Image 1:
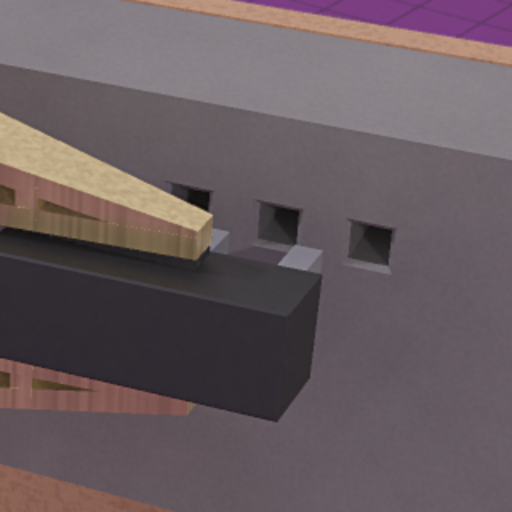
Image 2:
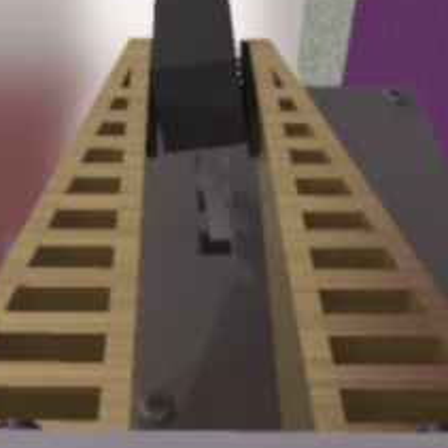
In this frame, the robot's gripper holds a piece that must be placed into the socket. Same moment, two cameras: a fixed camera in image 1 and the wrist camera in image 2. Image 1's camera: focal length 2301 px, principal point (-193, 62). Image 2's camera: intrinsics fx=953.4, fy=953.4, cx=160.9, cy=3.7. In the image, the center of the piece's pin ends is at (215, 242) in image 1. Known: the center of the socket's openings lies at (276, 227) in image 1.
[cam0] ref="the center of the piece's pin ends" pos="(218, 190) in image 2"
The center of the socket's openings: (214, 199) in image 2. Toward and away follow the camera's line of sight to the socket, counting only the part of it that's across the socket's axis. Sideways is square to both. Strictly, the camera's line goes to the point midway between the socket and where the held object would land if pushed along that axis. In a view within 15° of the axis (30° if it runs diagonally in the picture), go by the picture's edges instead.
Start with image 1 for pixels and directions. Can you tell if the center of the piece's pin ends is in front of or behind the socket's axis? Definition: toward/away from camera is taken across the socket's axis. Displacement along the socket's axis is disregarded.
Behind

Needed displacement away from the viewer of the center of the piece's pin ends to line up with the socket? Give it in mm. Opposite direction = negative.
-3.2

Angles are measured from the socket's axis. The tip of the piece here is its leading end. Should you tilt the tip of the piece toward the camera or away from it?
toward

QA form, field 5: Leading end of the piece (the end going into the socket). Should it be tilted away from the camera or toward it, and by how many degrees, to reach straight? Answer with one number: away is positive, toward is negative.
-8°

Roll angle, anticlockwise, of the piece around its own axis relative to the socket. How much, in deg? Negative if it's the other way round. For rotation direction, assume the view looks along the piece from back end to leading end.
0
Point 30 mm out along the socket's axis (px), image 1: (199, 330)
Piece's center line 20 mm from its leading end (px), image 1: (168, 289)
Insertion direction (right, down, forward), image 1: [0.47, -0.35, 0.81]
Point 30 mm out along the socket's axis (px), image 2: (218, 64)
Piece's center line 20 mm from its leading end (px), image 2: (204, 96)
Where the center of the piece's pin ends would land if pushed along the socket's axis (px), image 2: (217, 219)
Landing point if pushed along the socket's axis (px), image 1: (232, 220)

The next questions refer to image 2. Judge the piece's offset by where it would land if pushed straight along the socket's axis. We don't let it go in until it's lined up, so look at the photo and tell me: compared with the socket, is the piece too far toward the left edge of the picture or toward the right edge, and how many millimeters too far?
Toward the right edge, 0.7 mm
